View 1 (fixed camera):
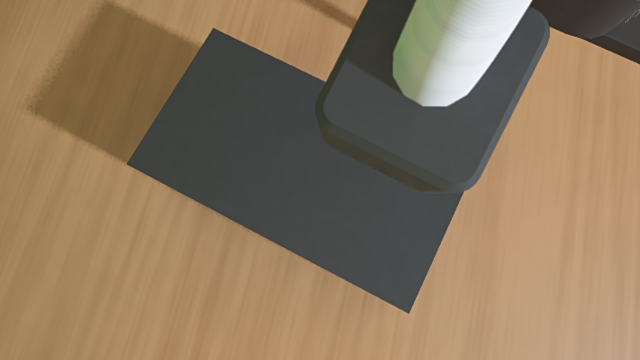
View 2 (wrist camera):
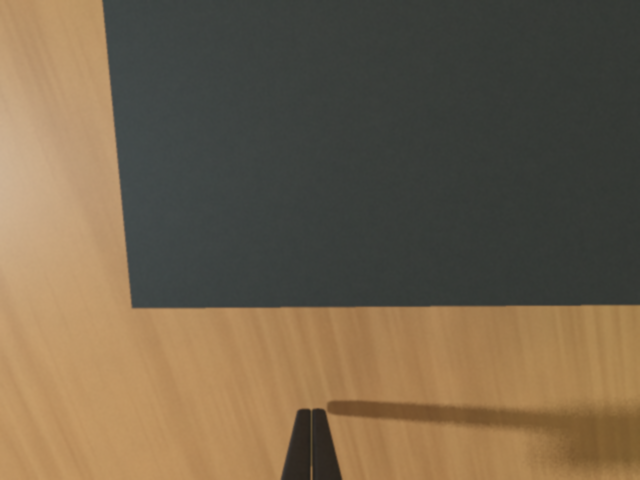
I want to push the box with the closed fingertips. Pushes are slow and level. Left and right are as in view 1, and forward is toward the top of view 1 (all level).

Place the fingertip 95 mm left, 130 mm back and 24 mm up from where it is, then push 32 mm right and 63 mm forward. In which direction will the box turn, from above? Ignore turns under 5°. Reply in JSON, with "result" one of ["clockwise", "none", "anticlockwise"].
{"result": "none"}
